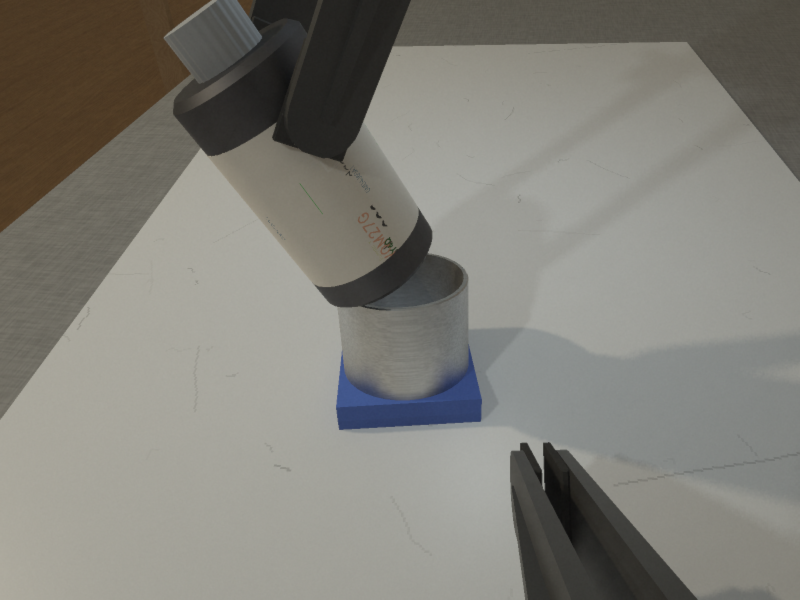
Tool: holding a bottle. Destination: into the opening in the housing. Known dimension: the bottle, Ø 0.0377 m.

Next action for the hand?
Tilt the bottle's rear end 28° right and 8° away from the camera, pivoting on its leading end. Shift the bottle 6 mm right and 9 mm away from the camera. Then slide it straight in.
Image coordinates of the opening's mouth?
(401, 277)
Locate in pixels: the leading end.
(380, 265)
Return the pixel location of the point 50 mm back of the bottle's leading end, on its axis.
(278, 126)
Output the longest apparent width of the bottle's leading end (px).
113 px
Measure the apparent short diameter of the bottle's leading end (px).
53 px
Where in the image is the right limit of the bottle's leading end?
(429, 240)
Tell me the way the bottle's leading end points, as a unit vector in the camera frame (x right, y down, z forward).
[0.50, 0.68, 0.53]
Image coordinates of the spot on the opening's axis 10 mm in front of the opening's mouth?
(399, 248)
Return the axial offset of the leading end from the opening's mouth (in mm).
9 mm
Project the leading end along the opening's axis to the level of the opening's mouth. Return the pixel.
(382, 291)
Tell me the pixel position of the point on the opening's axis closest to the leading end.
(400, 253)
